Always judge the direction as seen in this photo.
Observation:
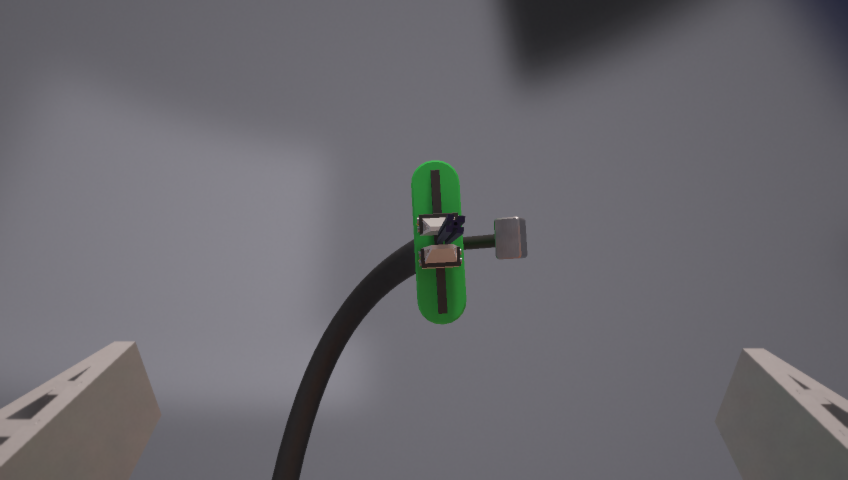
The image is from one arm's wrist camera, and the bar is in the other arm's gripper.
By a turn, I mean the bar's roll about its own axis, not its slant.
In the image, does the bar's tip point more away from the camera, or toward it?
Toward
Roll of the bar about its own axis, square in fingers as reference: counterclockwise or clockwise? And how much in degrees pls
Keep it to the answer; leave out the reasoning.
Clockwise, 9°
